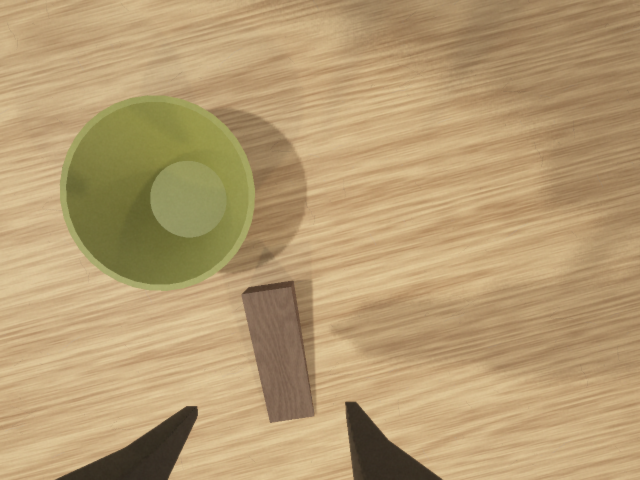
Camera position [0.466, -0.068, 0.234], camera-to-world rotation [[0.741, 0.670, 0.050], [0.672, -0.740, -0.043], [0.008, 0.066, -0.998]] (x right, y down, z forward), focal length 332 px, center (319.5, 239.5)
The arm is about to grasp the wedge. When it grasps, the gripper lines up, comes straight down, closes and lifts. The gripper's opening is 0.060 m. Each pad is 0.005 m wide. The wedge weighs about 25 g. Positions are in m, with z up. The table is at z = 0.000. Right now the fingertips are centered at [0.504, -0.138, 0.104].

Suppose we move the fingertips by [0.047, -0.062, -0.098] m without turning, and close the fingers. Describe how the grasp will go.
The fingers miss it, and close on air.

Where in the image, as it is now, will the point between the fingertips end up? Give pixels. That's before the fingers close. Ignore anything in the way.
[281, 434]
